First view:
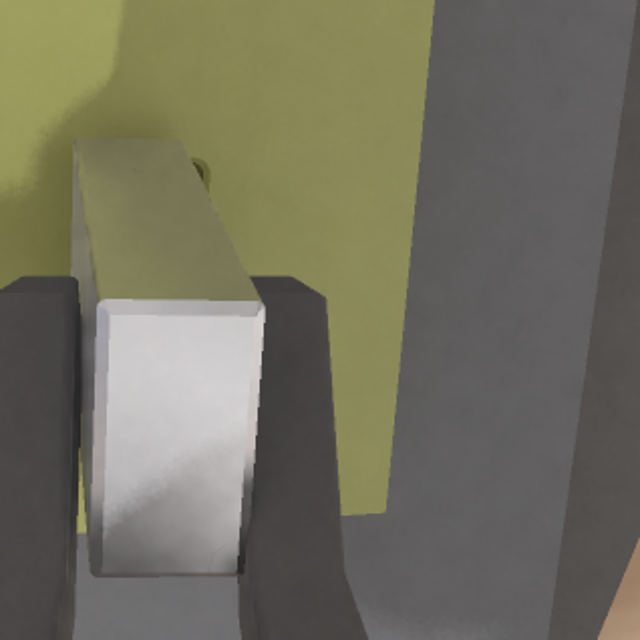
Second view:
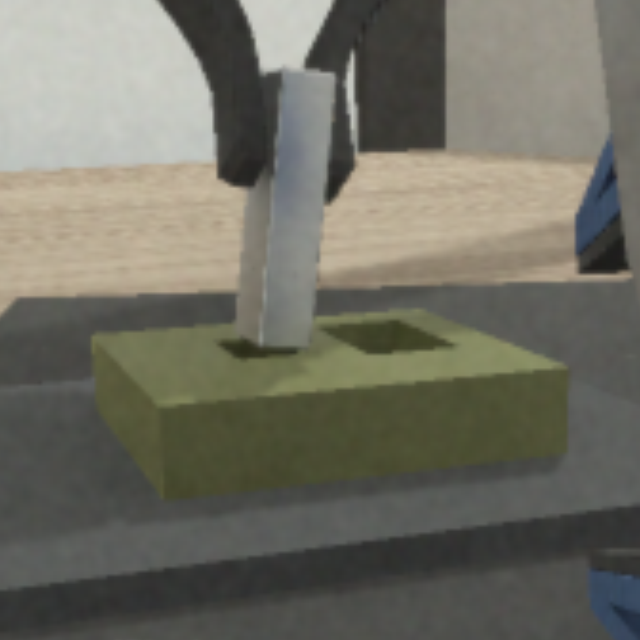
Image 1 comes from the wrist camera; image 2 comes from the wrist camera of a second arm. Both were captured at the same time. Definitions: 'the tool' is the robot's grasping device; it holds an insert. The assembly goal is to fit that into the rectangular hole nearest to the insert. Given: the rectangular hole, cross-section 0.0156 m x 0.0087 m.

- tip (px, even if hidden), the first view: (124, 235)
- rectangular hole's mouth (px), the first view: (144, 265)
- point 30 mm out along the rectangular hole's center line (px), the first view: (260, 398)
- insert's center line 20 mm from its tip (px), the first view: (145, 321)
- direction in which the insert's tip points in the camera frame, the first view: [-0.08, -0.35, 0.93]
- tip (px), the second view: (271, 343)
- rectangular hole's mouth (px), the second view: (255, 347)
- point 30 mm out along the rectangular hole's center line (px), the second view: (246, 143)
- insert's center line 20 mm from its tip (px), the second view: (283, 208)
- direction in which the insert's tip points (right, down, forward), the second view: [-0.10, 0.97, 0.23]
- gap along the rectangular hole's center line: 0.8 mm
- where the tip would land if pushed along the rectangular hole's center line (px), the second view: (271, 349)
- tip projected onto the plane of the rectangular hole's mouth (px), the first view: (122, 232)
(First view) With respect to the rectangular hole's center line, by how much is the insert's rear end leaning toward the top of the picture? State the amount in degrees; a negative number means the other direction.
-2
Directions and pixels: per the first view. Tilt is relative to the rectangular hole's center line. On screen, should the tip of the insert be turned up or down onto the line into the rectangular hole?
down
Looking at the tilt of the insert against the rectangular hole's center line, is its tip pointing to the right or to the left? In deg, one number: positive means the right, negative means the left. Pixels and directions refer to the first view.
8
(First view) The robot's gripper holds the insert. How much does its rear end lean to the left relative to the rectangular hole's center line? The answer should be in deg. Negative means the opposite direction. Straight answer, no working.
8
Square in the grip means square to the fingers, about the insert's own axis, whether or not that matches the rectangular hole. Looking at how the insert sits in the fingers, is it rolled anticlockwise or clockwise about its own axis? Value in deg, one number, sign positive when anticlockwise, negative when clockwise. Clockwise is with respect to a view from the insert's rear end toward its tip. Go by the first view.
-2
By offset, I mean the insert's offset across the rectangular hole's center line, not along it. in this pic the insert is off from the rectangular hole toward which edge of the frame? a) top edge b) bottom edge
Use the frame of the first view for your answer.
a
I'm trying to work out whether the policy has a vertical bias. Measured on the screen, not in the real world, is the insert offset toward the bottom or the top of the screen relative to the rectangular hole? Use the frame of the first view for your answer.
Top
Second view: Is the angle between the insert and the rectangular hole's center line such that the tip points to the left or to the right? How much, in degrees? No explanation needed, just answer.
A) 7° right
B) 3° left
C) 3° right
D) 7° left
D
